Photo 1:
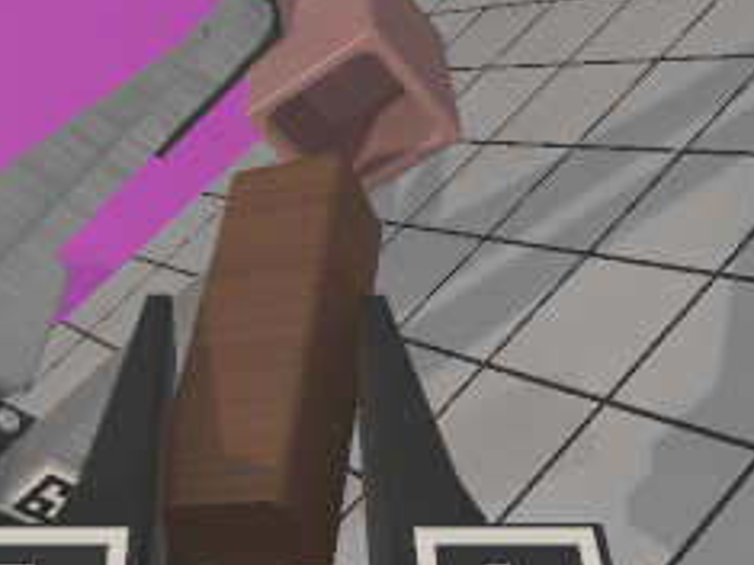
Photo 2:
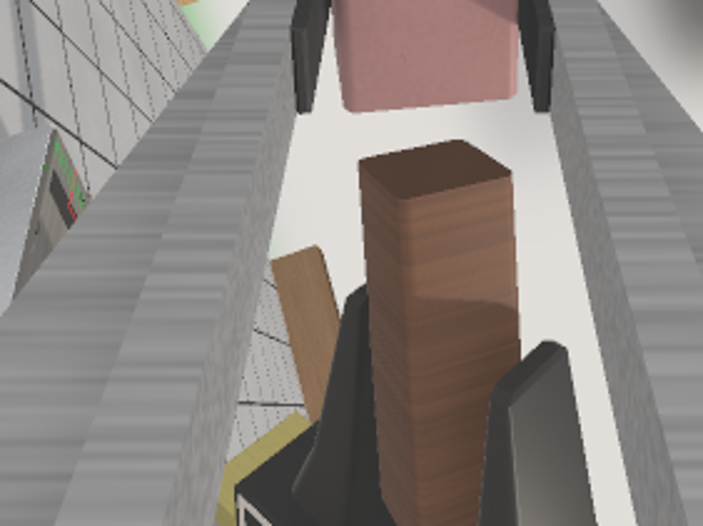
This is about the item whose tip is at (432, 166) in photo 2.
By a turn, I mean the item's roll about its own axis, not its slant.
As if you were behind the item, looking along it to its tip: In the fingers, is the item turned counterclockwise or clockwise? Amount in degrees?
Counterclockwise, 24.6 degrees
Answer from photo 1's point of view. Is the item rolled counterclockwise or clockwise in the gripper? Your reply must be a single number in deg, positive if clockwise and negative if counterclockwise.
-24.6
